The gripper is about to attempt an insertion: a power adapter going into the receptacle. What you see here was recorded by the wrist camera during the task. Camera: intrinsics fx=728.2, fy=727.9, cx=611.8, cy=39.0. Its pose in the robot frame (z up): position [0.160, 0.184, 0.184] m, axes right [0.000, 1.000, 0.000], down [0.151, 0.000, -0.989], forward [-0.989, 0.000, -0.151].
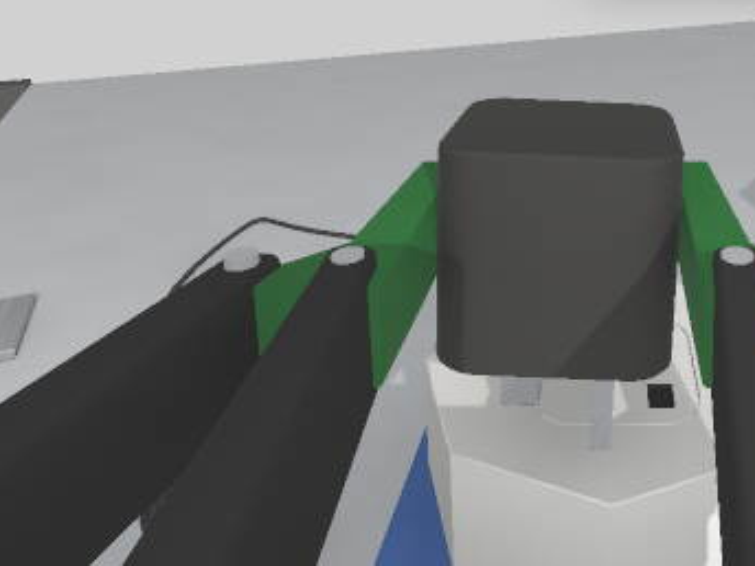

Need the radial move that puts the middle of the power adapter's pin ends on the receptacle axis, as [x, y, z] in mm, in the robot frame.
[-16.9, 12.8, 0.0]
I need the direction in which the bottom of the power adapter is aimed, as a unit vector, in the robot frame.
[0.00, -0.05, -1.00]
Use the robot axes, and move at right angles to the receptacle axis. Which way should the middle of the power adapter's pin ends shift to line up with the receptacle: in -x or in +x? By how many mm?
-x, 16.9 mm
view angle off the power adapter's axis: 55°
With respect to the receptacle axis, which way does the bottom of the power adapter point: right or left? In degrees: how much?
left, 3°
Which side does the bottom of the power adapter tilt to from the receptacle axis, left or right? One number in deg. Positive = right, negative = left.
-3
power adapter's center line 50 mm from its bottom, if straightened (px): [553, 173]
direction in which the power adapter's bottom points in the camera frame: [-0.05, 0.99, 0.15]
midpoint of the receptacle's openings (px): [616, 365]
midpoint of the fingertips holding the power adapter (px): [565, 196]
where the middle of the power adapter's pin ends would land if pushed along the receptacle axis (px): [556, 413]
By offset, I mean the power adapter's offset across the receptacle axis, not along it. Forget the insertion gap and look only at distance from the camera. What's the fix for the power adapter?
Move it away from the camera.
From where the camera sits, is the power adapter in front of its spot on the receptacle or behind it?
in front
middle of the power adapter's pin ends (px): [556, 402]
